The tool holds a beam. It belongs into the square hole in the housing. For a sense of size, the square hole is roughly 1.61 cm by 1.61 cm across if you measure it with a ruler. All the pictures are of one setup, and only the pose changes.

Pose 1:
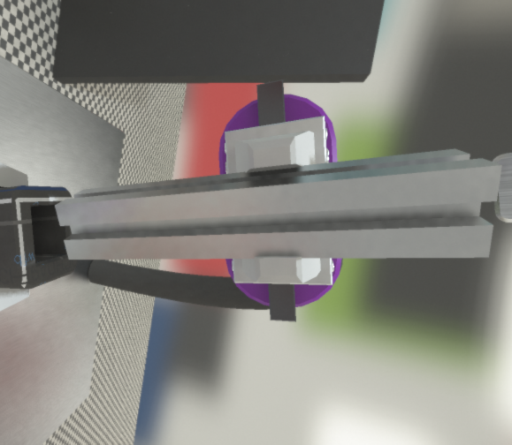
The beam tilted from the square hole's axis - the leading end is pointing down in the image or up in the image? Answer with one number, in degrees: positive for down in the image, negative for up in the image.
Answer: 0
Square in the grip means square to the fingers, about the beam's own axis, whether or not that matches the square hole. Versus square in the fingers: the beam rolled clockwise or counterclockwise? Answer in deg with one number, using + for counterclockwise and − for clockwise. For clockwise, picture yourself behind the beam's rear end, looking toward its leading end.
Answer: 16
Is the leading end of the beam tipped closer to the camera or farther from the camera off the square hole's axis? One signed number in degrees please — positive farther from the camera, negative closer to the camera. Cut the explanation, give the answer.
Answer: 0
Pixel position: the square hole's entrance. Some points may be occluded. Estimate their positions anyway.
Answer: (52, 231)
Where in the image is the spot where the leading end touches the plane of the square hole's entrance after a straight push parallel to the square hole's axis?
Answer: (45, 224)

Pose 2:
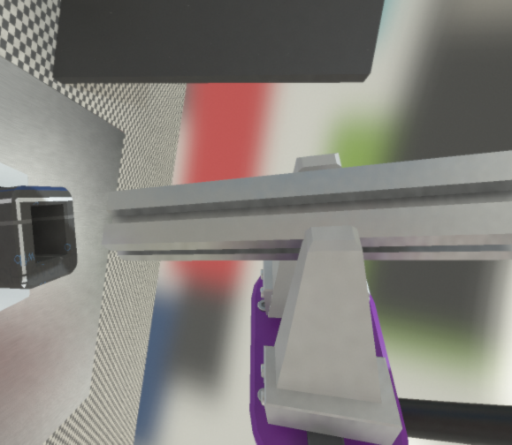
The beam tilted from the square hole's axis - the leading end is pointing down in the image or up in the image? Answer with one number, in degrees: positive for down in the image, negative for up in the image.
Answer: 0
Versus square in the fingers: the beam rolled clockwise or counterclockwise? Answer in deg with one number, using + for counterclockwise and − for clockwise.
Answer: 22
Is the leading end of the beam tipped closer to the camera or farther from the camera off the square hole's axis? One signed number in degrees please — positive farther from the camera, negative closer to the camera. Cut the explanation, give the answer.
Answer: 0
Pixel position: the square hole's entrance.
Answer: (52, 231)
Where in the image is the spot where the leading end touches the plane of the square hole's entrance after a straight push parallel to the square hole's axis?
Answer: (59, 230)

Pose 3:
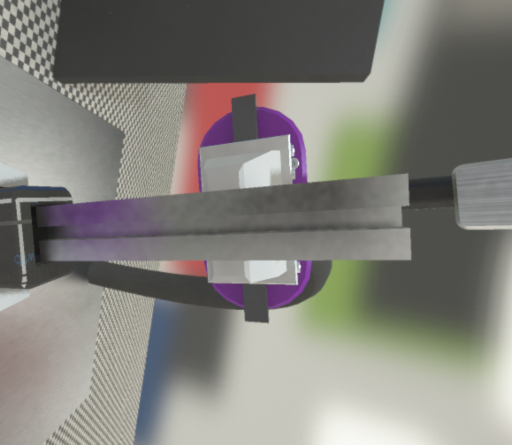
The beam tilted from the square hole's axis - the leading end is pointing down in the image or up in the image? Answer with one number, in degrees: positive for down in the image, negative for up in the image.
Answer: 0
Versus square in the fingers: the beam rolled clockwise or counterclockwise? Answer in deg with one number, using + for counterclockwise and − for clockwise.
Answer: 0
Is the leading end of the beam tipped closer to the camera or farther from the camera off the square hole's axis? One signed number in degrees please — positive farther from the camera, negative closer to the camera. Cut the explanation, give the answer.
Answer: 0
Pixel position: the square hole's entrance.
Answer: (52, 231)
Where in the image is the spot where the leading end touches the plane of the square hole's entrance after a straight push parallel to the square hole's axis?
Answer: (52, 231)

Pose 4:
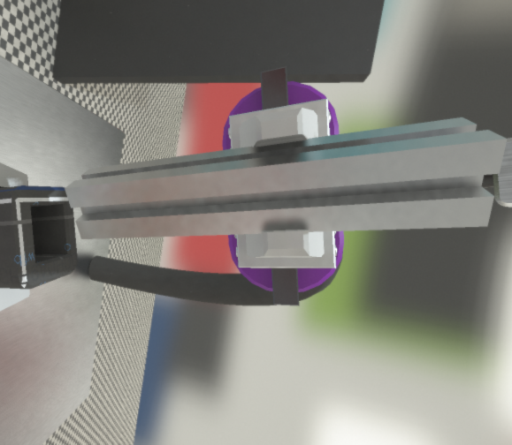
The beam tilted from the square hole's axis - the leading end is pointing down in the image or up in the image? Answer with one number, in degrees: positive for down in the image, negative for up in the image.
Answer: 0
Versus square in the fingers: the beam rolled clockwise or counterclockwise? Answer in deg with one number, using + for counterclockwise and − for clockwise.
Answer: 23
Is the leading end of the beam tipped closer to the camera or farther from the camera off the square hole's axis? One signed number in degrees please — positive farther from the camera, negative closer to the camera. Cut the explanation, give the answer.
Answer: 0
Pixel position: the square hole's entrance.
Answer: (52, 231)
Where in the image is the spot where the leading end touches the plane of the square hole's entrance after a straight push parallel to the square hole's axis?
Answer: (50, 205)

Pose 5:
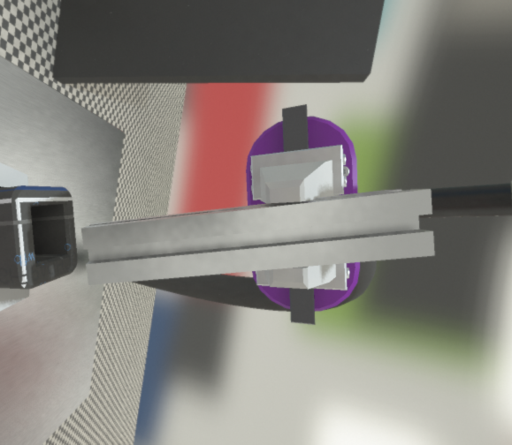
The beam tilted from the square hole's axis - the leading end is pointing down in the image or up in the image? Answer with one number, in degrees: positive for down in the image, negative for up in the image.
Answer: 4
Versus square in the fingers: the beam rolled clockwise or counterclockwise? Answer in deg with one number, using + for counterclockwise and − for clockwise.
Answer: 1
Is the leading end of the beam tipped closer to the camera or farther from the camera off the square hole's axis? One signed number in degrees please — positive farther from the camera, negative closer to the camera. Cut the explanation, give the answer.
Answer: -17
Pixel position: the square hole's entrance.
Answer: (52, 231)
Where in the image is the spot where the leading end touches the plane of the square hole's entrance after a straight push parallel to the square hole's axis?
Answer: (54, 252)

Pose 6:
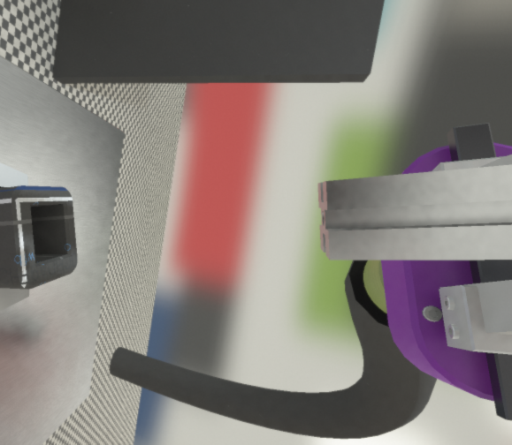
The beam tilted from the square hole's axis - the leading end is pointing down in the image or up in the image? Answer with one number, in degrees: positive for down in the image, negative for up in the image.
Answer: 0
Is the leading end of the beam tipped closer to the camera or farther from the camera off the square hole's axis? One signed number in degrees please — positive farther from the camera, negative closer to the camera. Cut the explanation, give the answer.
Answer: 0
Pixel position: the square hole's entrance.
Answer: (52, 231)
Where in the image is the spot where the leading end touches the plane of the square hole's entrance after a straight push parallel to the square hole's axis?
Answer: (53, 231)

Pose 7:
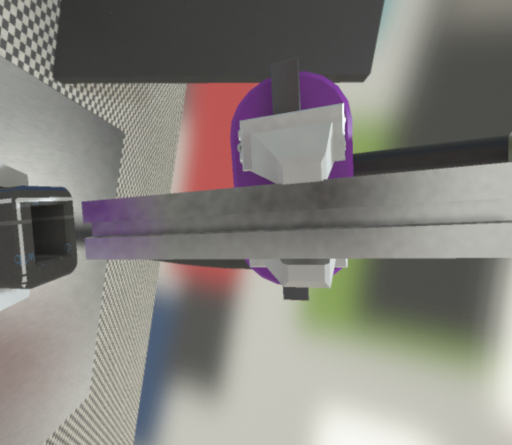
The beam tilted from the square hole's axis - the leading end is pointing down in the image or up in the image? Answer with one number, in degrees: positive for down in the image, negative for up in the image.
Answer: 0
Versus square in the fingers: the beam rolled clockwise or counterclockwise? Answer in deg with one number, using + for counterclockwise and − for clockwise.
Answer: -7
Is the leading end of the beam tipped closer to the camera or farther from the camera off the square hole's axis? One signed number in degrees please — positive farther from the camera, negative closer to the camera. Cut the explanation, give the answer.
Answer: 0
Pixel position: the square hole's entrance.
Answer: (52, 231)
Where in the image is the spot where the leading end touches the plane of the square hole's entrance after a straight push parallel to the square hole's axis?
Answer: (52, 230)

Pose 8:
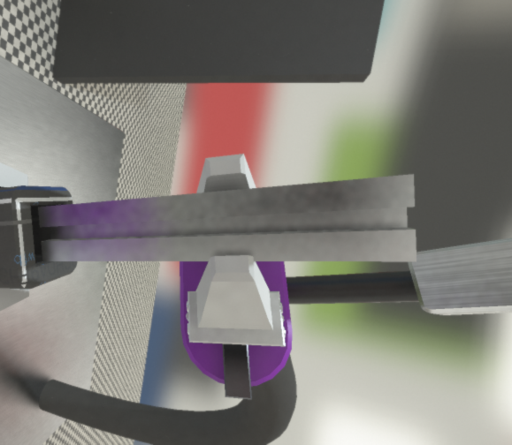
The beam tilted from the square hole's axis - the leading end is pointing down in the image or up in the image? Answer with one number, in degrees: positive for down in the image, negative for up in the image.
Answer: 0
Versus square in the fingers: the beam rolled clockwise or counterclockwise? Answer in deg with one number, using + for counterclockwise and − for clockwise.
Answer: 22
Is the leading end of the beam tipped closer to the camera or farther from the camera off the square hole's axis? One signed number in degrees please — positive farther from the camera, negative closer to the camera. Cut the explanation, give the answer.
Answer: 0
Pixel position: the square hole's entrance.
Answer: (52, 231)
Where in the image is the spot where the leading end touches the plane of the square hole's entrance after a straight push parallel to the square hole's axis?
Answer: (52, 231)
